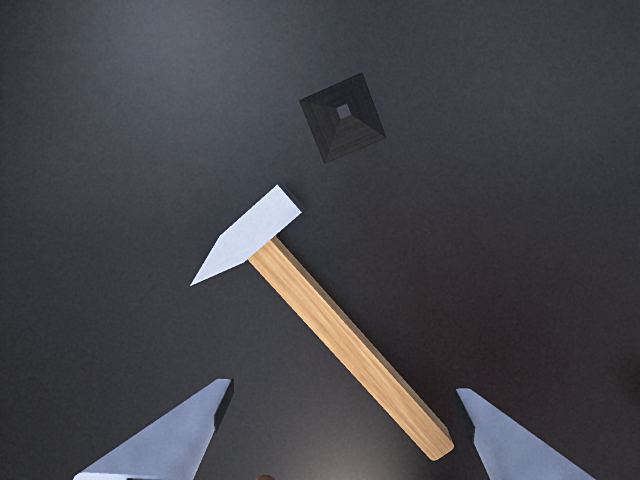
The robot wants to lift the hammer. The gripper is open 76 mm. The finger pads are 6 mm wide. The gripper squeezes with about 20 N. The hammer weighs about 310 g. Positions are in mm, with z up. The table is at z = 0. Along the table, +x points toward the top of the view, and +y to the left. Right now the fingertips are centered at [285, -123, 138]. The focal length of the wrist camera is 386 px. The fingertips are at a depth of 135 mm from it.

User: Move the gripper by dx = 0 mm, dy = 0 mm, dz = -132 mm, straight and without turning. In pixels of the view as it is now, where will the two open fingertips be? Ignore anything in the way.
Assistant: [284, 275] and [396, 278]

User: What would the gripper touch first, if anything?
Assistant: The hammer

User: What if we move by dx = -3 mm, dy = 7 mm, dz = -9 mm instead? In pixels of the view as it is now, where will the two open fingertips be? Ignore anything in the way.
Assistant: [222, 378] and [426, 386]

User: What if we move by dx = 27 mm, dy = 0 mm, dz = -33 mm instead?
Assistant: [251, 283] and [433, 288]

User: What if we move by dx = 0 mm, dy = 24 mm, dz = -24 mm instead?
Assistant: [193, 350] and [376, 357]

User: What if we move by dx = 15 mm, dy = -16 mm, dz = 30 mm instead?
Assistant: [260, 399] and [550, 411]

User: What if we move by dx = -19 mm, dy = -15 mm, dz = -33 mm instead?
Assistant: [288, 383] and [462, 390]

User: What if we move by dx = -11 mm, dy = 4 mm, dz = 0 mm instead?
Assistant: [225, 412] and [439, 421]

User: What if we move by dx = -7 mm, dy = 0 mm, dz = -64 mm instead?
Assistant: [267, 326] and [415, 331]

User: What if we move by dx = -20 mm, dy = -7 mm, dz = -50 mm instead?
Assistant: [276, 363] and [434, 369]
